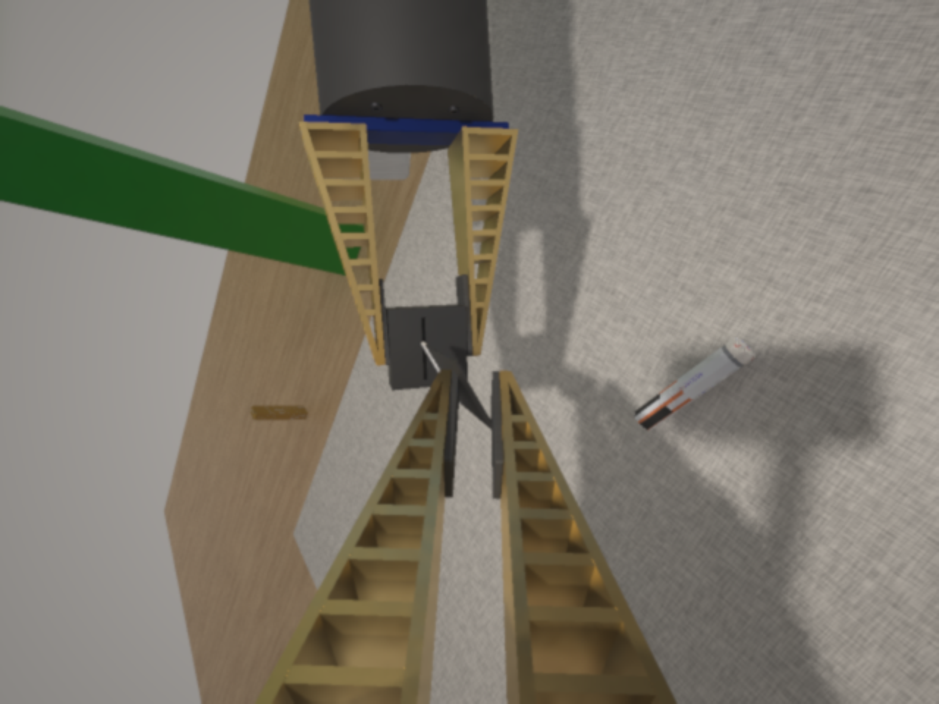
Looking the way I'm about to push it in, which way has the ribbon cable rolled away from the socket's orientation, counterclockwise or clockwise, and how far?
Counterclockwise, 28°.
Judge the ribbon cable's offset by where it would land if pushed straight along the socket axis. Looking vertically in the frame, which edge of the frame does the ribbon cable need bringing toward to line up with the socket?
The top edge
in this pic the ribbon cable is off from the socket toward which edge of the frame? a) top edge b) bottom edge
b
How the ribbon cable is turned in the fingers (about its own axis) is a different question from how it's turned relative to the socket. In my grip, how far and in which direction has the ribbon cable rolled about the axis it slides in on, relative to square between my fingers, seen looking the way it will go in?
31° counterclockwise
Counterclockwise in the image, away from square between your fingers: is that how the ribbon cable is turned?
Yes
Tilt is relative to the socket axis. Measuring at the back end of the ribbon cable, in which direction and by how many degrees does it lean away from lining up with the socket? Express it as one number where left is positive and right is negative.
-3°
